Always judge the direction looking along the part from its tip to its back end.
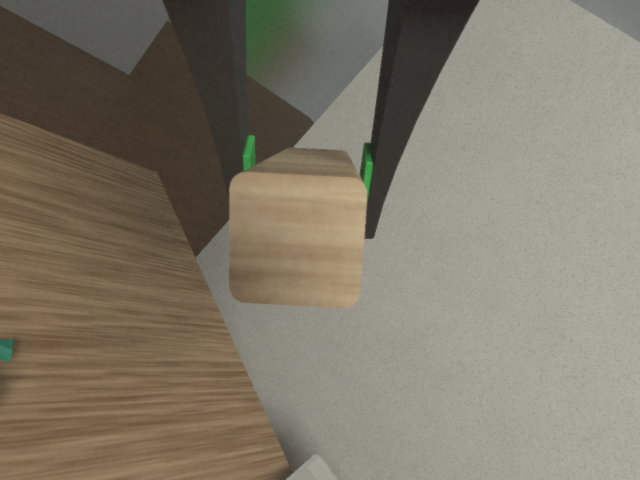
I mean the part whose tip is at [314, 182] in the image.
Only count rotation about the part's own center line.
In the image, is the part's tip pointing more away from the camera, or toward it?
away
